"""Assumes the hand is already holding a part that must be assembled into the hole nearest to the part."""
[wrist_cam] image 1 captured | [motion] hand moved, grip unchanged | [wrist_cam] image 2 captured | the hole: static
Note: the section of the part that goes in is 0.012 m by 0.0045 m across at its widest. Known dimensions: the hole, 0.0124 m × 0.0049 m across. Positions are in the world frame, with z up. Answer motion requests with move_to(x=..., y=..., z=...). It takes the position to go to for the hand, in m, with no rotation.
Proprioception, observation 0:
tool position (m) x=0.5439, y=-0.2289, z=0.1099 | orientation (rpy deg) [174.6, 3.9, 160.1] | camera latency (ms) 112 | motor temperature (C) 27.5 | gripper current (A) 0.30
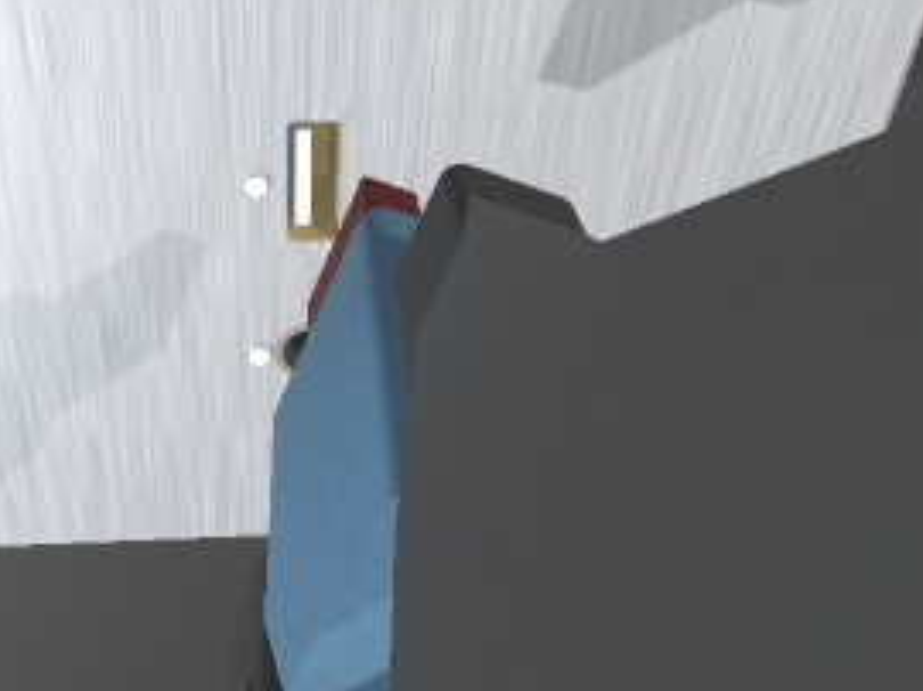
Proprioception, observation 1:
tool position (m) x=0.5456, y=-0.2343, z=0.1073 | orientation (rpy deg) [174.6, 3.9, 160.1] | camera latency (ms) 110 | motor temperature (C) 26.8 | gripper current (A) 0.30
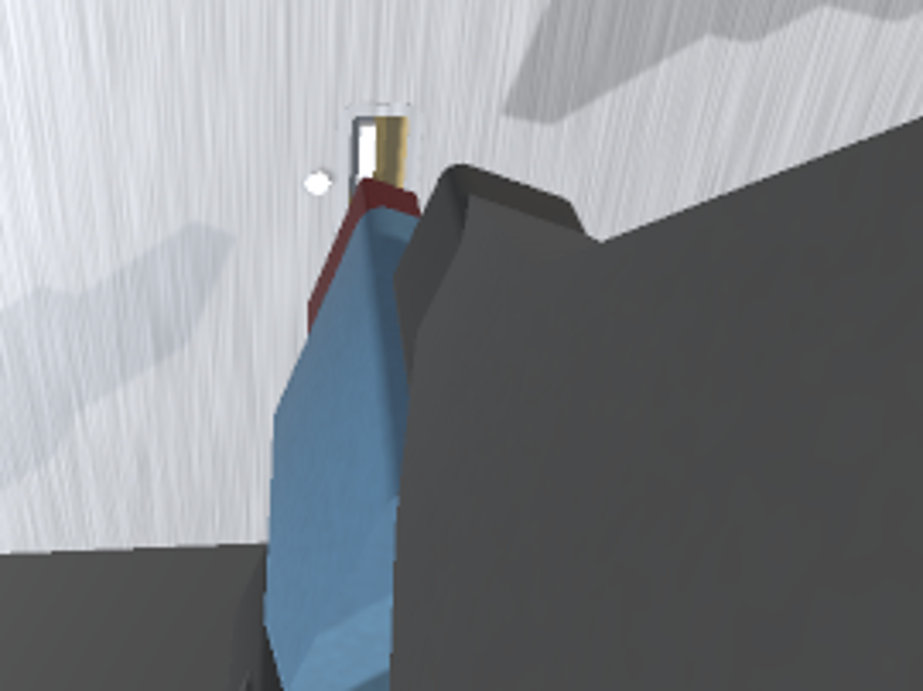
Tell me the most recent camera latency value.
110 ms

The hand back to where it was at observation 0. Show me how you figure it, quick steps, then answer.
Now at x=0.5456, y=-0.2343, z=0.1073
Move by x=-0.0017, y=0.0054, z=0.0026
x: 0.5456 - 0.0017 = 0.5439
y: -0.2343 + 0.0054 = -0.2289
z: 0.1073 + 0.0026 = 0.1099
Final answer: move_to(x=0.5439, y=-0.2289, z=0.1099)
